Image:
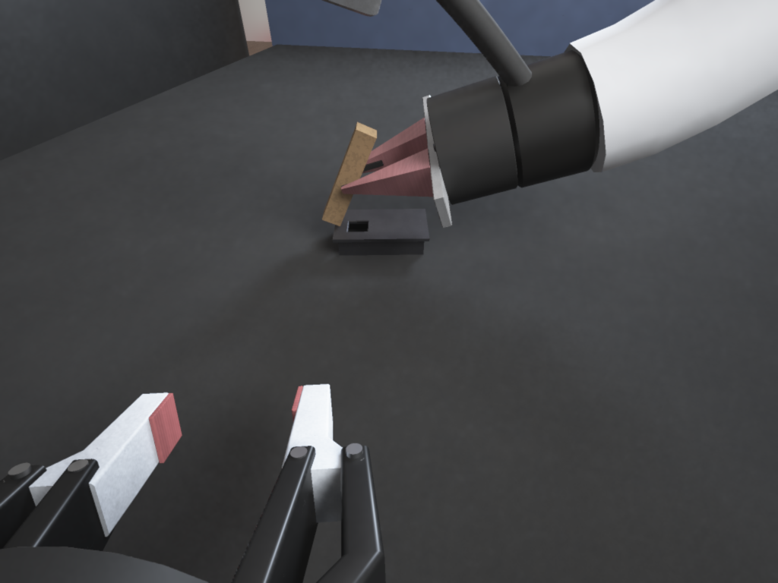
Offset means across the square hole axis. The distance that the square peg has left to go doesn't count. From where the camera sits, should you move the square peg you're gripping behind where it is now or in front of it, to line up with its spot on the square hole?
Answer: In front
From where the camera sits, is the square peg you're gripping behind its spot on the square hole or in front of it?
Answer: Behind
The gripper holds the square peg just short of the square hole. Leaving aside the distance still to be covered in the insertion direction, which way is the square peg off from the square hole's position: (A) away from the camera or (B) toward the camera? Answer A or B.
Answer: A
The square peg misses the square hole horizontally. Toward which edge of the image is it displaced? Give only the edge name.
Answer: left
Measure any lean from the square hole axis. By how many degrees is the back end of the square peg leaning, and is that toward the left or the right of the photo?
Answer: 24°, toward the right.
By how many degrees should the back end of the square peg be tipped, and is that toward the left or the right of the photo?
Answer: 24°, toward the left.
